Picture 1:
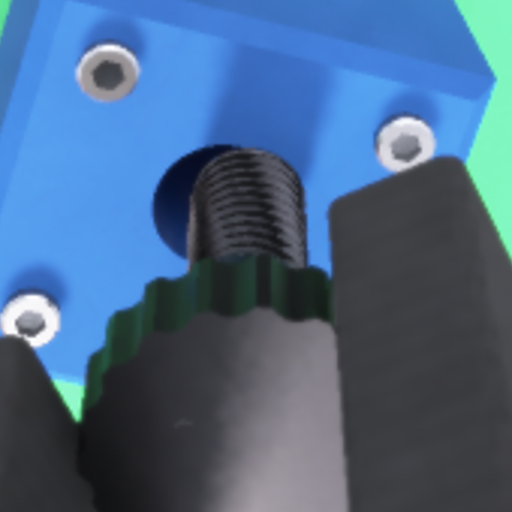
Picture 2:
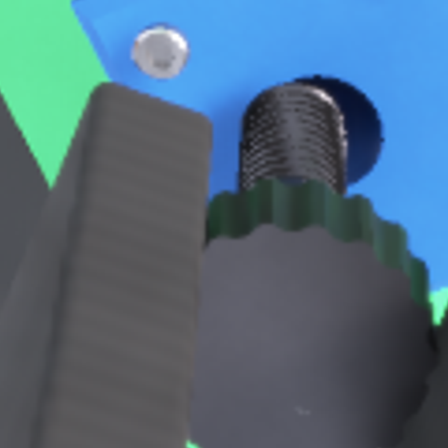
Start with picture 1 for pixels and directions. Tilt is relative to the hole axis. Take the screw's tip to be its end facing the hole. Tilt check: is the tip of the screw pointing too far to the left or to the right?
right
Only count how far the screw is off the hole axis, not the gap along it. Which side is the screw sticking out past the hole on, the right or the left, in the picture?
right
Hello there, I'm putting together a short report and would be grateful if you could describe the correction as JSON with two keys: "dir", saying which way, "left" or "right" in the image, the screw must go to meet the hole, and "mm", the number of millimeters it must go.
{"dir": "left", "mm": 2}
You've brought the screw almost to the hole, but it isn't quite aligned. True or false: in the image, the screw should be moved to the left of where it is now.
True
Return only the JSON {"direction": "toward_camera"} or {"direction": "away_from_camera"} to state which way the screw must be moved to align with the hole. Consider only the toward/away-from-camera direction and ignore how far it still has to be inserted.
{"direction": "away_from_camera"}
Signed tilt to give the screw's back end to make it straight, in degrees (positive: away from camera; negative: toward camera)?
-2°
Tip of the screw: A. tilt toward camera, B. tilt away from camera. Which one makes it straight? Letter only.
B
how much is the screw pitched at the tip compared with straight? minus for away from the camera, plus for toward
+2°
